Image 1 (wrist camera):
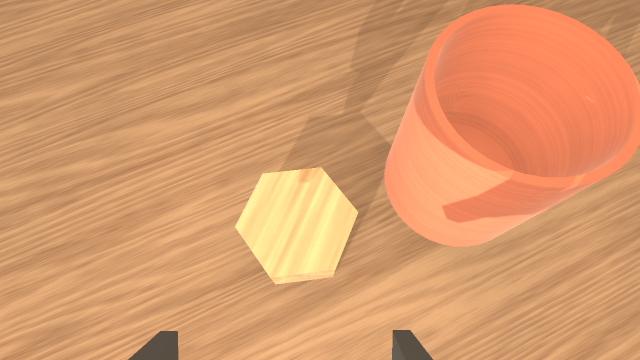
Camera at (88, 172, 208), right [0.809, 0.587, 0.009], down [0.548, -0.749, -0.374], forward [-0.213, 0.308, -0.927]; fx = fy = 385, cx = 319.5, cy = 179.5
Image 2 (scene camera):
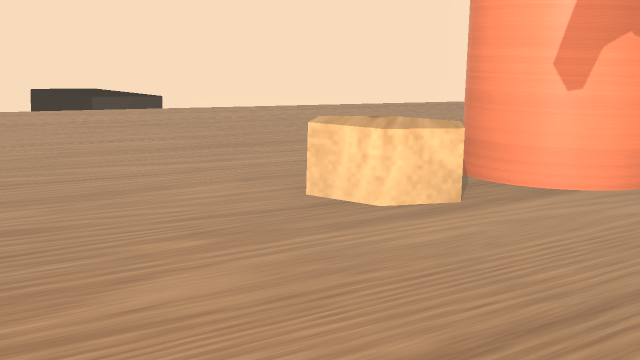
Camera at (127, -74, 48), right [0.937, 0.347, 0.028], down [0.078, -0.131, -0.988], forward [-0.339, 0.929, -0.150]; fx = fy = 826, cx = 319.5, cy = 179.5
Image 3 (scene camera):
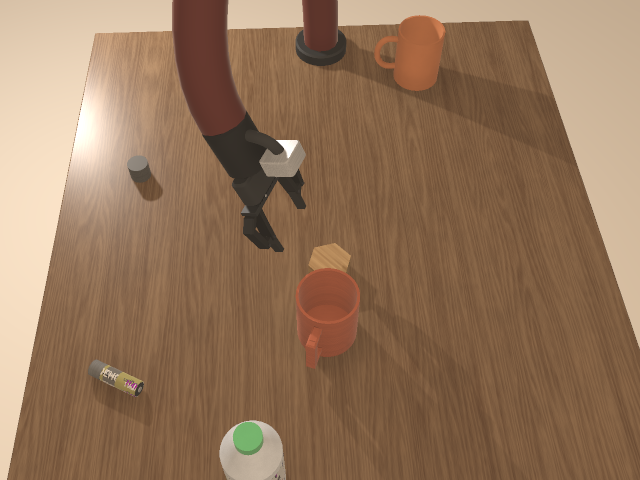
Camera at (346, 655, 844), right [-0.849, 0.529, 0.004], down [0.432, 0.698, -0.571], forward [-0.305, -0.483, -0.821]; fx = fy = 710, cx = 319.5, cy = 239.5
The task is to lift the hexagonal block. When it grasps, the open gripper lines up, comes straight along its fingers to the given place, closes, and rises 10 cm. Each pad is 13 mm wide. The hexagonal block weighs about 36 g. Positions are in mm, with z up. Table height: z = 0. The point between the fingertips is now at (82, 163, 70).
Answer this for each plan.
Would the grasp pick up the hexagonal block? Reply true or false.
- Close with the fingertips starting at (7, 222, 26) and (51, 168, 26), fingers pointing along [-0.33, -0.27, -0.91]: false
